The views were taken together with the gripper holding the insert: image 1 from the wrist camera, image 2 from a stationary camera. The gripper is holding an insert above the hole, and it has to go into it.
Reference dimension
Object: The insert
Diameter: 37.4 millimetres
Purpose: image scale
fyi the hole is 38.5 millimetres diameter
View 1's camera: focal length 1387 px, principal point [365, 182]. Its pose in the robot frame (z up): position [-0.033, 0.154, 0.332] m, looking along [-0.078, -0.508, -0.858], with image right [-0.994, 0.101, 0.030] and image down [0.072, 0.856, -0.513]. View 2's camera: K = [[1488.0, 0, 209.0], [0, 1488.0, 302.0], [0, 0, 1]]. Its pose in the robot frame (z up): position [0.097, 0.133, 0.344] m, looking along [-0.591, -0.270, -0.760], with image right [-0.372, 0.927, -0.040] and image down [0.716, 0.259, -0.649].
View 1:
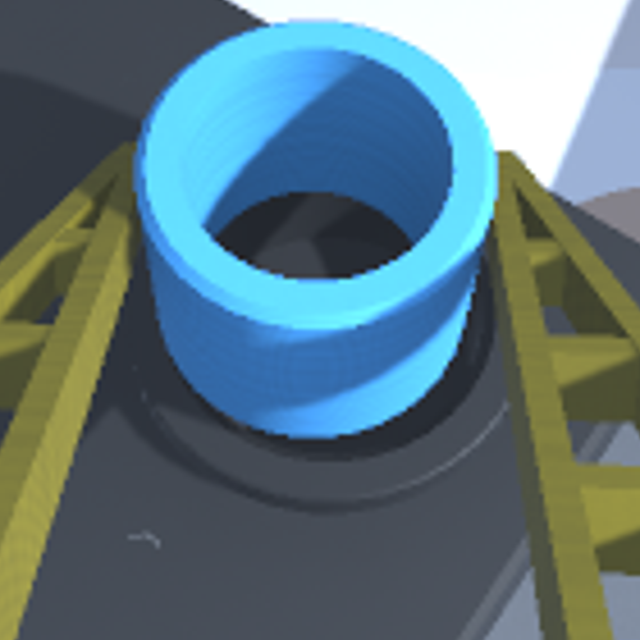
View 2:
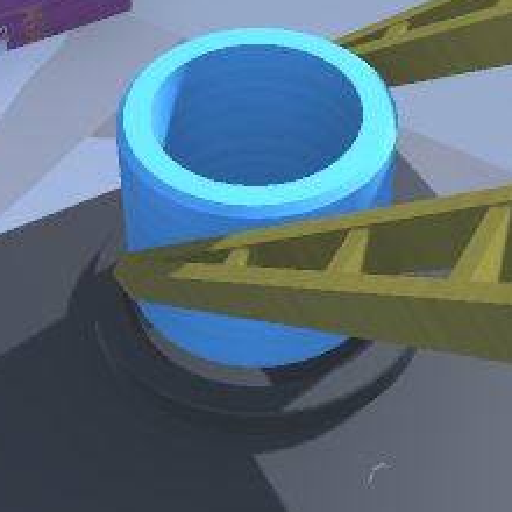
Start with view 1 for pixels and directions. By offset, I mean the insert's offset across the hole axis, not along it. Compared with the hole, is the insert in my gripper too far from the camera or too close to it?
It's too close to the camera.
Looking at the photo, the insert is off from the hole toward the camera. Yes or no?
Yes
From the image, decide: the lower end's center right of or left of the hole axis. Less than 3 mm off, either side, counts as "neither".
neither
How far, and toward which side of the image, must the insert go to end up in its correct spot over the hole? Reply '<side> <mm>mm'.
right 2mm
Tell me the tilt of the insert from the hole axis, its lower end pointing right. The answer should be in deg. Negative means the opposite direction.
-1
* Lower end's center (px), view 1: [312, 290]
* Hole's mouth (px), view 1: [330, 302]
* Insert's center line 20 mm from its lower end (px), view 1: [315, 209]
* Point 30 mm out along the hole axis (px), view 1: [332, 178]
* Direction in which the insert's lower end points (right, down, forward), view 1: [-0.05, 0.51, 0.86]
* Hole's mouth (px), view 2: [259, 278]
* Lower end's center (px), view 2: [258, 268]
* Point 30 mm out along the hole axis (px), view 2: [255, 132]
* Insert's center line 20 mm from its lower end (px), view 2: [256, 169]
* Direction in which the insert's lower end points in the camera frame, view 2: [0.03, 0.66, 0.75]
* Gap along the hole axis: 5 mm
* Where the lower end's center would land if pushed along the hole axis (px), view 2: [258, 290]
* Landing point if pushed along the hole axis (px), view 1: [312, 308]
